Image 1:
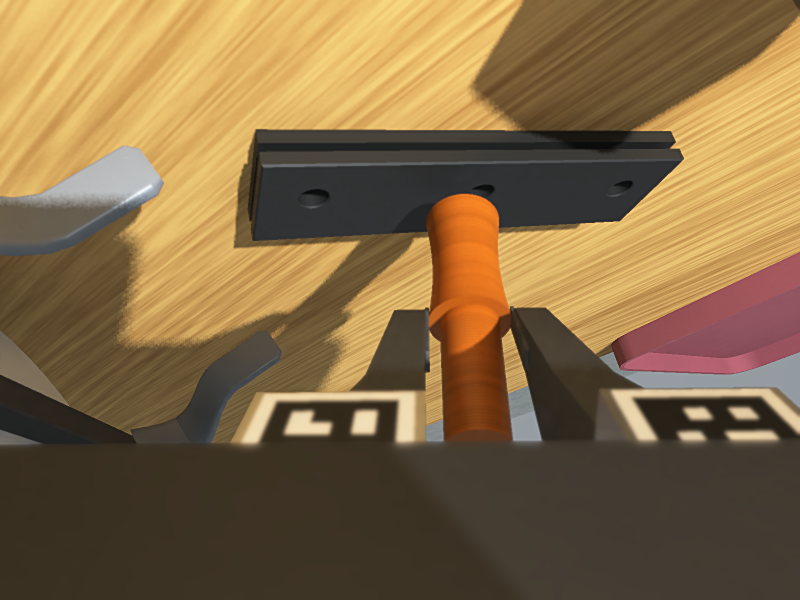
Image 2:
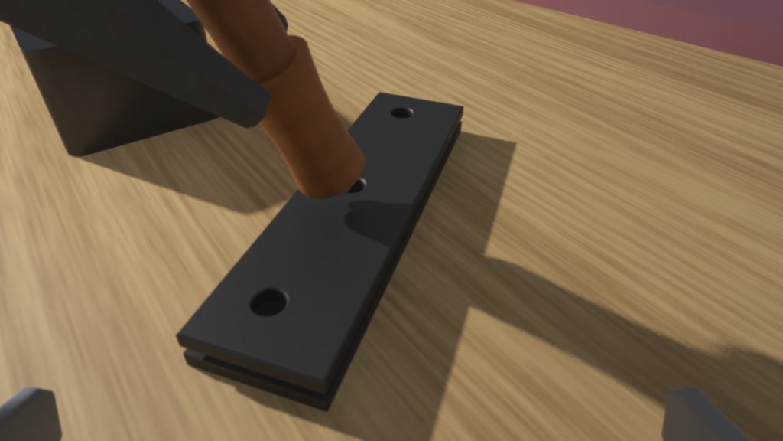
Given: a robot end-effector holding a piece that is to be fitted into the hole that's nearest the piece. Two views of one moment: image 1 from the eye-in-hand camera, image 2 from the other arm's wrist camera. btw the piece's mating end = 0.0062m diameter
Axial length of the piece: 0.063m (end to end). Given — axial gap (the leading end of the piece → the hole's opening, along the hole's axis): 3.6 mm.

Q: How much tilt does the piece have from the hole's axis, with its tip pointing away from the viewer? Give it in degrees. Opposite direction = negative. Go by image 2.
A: 10.7
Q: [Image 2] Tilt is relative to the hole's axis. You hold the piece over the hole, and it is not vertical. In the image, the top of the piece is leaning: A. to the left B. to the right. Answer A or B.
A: A
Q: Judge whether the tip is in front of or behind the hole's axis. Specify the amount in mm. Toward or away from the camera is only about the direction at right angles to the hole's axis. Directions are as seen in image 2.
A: in front, 5.6 mm
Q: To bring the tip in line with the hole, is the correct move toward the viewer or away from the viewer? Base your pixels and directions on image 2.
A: away
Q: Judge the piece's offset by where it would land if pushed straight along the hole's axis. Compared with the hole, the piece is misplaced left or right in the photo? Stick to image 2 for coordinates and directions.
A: Left
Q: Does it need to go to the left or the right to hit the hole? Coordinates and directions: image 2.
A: right
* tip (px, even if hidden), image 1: (461, 206)
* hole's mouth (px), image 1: (480, 193)
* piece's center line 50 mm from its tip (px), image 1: (474, 384)
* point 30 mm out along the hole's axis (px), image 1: (516, 305)
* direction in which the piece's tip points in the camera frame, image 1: [0.02, -0.75, 0.66]
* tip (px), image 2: (340, 186)
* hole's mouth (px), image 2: (351, 184)
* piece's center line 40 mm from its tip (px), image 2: (254, 42)
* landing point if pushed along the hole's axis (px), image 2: (340, 198)
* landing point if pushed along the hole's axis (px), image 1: (457, 193)
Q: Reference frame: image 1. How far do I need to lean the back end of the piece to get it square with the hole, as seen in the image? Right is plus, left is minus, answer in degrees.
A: 7.9°
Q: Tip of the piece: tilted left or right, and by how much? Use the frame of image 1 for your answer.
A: Right by 7.9°
